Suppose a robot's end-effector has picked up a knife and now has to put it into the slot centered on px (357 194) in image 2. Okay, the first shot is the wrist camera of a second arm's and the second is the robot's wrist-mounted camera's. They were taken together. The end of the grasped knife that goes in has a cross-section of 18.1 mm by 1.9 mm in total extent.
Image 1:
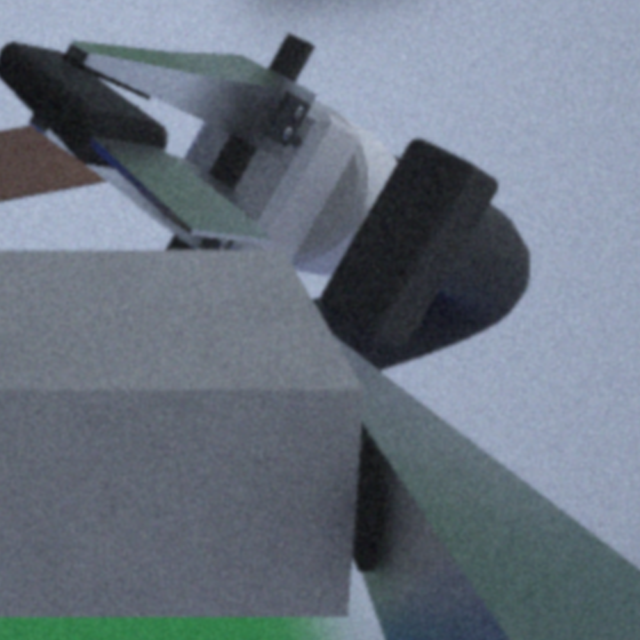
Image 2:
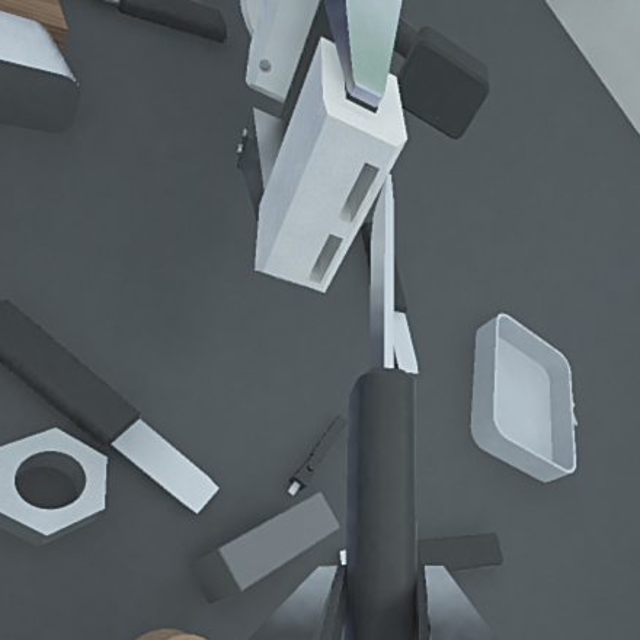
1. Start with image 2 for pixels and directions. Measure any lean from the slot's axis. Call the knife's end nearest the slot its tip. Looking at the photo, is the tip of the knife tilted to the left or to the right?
To the right.
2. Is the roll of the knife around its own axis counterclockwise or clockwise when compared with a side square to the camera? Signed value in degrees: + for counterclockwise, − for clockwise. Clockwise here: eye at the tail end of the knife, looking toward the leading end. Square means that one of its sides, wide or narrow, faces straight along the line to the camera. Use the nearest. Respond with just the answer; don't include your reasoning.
-11
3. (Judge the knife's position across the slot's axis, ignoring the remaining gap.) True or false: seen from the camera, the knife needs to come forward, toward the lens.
False
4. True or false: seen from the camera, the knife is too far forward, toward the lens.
True
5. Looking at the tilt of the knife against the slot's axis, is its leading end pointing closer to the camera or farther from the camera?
closer
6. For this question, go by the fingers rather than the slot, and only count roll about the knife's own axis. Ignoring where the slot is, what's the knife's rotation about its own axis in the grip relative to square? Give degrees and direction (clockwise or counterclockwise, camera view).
14° clockwise
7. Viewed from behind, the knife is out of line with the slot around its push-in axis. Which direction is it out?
Counterclockwise
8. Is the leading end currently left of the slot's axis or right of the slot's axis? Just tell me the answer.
right
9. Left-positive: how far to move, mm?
6.6 mm
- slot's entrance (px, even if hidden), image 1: [132, 284]
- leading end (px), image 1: [232, 237]
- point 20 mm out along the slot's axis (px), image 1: [127, 235]
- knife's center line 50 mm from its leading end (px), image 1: [124, 145]
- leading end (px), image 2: [381, 195]
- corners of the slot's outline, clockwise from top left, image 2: [365, 162], [380, 168], [351, 224], [337, 218]
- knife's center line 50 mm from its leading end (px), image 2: [380, 384]
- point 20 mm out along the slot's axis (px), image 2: [361, 236]
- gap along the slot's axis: 28.2 mm
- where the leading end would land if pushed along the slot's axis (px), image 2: [374, 135]
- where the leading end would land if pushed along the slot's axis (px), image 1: [262, 306]
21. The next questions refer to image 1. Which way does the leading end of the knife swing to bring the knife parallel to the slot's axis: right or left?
left
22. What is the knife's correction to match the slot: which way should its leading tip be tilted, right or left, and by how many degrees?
Left, 18 degrees
